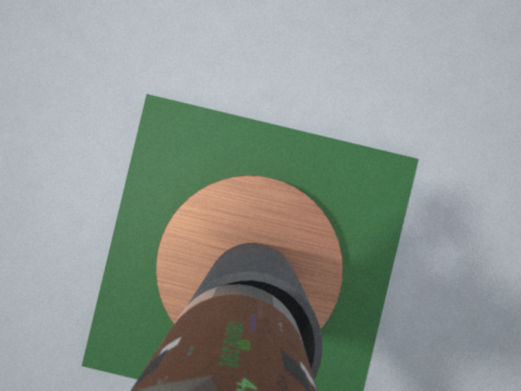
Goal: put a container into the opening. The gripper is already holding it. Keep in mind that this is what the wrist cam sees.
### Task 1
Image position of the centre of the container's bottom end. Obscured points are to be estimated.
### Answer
(236, 348)

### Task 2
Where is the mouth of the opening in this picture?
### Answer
(248, 346)

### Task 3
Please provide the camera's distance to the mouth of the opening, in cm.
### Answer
15.3 cm

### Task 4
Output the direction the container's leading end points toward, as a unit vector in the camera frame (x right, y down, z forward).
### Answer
[0.00, 0.00, 1.00]

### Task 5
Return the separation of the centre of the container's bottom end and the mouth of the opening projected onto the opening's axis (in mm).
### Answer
1.2 mm

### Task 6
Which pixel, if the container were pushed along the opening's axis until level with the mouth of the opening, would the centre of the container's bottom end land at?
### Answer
(236, 347)

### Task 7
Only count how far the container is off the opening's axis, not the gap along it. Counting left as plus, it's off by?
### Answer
5.6 mm

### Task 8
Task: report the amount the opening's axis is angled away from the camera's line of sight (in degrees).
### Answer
27°

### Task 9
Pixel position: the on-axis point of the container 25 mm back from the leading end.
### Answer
(231, 382)
